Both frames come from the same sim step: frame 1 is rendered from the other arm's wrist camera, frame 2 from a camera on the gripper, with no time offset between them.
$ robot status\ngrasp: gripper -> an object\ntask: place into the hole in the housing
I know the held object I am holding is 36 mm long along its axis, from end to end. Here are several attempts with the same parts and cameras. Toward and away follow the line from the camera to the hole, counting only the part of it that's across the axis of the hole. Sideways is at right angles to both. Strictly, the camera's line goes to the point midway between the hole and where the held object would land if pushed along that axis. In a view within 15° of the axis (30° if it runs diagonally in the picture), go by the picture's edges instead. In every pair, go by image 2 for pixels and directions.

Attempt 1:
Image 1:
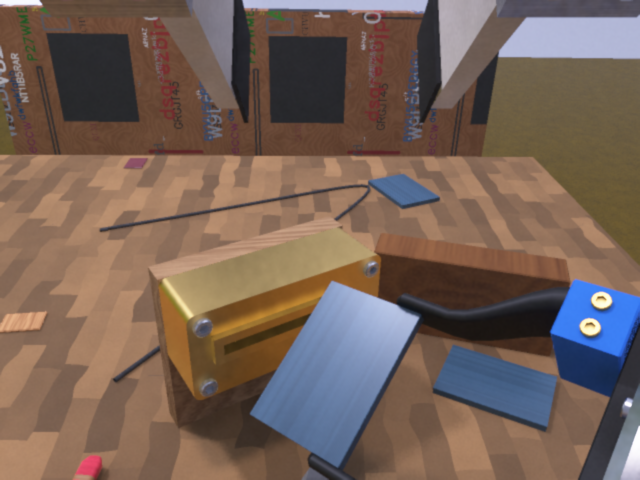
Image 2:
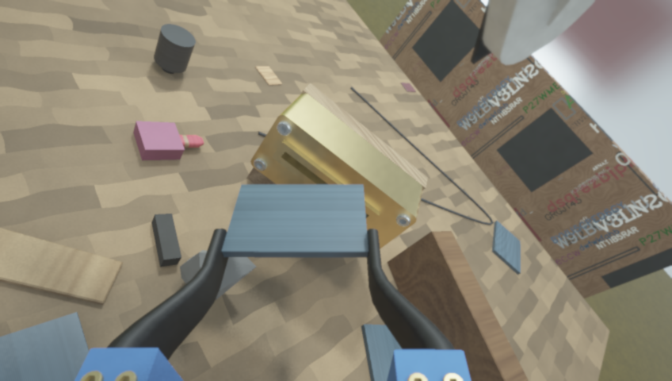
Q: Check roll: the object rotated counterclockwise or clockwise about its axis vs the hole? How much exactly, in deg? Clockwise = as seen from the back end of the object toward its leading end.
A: 34 degrees counterclockwise

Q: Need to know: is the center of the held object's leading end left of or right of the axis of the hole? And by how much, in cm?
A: 0.9 cm left

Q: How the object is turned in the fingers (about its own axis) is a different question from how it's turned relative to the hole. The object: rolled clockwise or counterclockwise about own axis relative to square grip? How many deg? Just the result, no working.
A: 0 degrees

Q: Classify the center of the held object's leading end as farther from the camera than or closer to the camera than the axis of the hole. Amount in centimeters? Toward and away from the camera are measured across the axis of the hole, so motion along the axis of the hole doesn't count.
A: 1.2 cm closer
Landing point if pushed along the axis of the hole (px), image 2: x=320, y=160

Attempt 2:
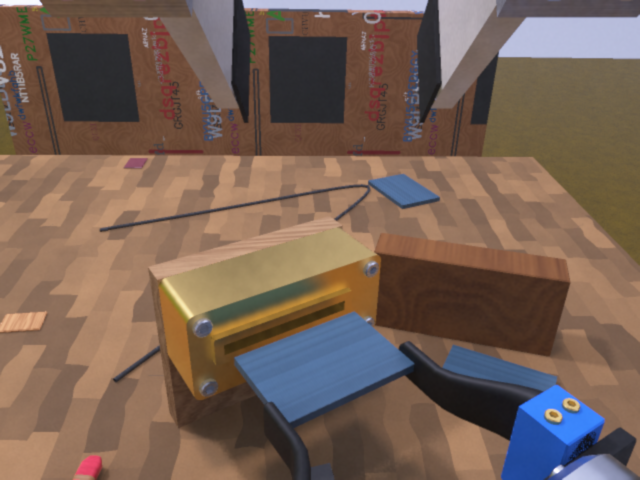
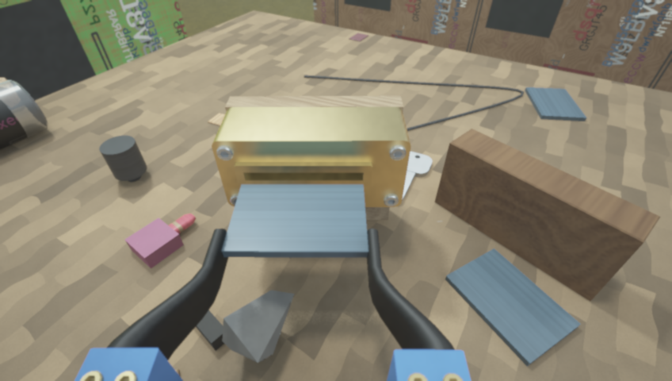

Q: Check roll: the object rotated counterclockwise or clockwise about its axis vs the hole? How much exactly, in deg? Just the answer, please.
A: 0 degrees

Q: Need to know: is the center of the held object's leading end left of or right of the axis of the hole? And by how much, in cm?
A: 0.0 cm

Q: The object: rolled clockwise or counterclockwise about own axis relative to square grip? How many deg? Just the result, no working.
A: 0 degrees

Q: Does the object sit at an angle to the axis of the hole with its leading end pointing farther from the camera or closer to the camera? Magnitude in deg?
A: 0 degrees

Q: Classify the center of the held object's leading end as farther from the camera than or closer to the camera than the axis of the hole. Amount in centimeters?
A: 0.0 cm
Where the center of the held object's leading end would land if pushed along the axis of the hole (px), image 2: x=303, y=176

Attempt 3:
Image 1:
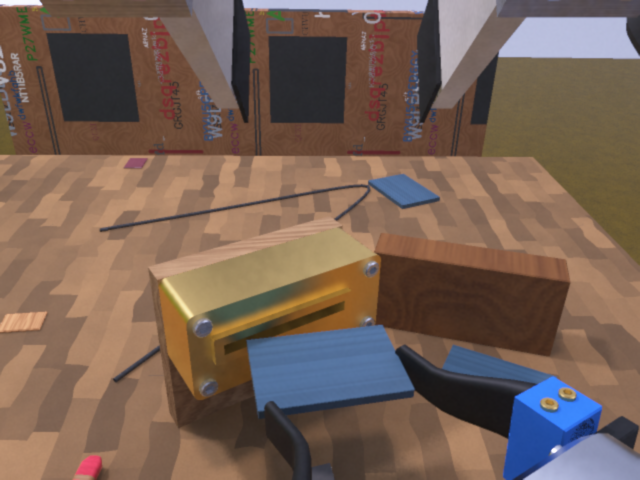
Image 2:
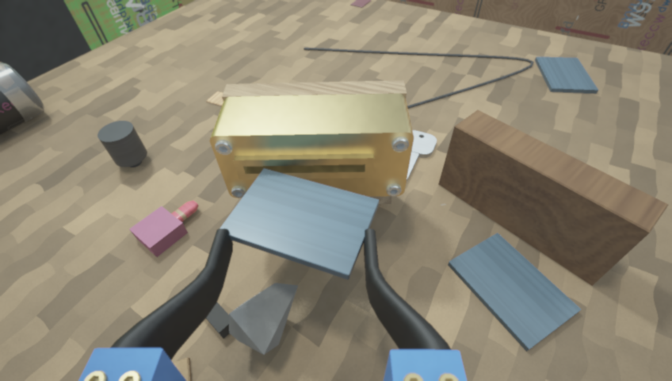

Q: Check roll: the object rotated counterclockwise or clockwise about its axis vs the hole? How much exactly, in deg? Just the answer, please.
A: 0 degrees

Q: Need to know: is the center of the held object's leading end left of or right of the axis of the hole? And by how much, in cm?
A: 0.7 cm right

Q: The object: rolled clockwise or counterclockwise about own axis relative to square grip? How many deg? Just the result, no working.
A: 1 degree counterclockwise

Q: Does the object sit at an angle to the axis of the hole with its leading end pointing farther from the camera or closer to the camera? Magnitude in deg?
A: 2 degrees closer

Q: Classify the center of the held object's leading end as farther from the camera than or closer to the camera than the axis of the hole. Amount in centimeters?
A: 0.0 cm
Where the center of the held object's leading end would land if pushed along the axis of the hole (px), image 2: x=320, y=170
